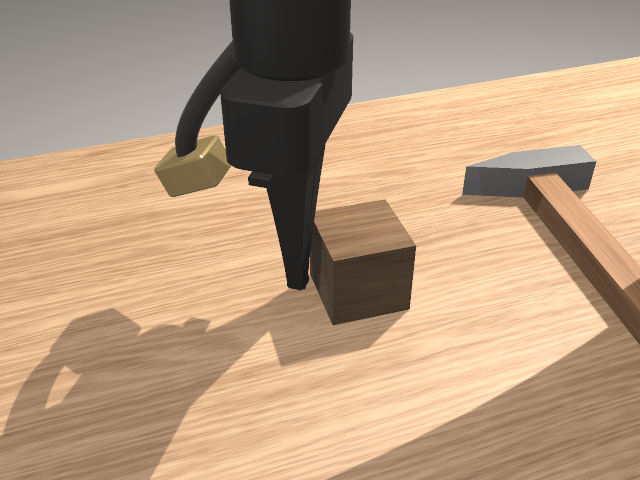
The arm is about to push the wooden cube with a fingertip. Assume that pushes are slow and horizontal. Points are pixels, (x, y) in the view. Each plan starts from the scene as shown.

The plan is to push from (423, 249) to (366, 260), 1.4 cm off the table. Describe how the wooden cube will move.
It slides, and turns counterclockwise by about 20° (seen from above).

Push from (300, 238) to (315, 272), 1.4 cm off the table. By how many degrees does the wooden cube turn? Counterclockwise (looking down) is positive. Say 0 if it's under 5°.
30

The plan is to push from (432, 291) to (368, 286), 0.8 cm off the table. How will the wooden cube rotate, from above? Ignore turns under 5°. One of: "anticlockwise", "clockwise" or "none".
clockwise

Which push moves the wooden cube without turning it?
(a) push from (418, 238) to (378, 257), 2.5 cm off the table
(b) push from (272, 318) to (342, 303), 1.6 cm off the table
(a)

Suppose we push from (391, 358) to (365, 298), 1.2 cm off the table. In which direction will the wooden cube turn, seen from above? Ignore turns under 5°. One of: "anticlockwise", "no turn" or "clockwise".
no turn

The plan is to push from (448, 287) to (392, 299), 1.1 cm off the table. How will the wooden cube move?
It slides, and turns clockwise by about 25° (seen from above).

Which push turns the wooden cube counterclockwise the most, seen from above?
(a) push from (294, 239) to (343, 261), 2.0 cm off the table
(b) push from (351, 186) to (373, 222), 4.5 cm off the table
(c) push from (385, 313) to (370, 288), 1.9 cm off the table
(a)

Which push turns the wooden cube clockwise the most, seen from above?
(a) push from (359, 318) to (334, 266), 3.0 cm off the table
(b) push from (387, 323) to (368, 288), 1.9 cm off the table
(a)
